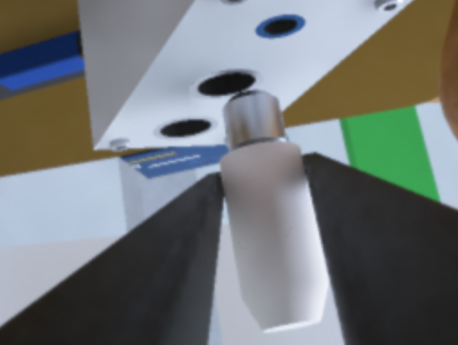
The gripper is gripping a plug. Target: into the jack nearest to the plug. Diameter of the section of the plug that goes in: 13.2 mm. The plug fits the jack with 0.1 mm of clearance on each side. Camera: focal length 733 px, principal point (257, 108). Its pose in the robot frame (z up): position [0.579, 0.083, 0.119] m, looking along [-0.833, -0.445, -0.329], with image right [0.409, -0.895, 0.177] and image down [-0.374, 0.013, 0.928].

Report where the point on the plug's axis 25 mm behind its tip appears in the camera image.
(268, 204)

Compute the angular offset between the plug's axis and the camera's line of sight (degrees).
68

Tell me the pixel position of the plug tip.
(249, 98)

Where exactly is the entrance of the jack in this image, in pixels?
(226, 84)

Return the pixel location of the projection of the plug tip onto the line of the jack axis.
(229, 99)

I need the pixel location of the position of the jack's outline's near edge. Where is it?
(224, 73)

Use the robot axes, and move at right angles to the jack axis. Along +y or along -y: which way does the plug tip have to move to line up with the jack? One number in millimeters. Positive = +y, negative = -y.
4.8

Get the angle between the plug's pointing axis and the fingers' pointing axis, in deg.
60

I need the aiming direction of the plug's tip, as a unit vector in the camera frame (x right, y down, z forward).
[-0.17, -0.92, 0.36]

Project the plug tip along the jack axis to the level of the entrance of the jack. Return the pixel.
(246, 83)

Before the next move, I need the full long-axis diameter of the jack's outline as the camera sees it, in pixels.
59

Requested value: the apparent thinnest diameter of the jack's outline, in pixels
22

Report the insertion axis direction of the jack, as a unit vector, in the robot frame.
[0.00, 0.00, -1.00]

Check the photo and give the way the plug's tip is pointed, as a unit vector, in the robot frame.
[-0.03, -0.02, -1.00]

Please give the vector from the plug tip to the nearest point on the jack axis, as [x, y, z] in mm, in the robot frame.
[-0.5, 4.8, 0.0]

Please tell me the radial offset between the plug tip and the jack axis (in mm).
4.8
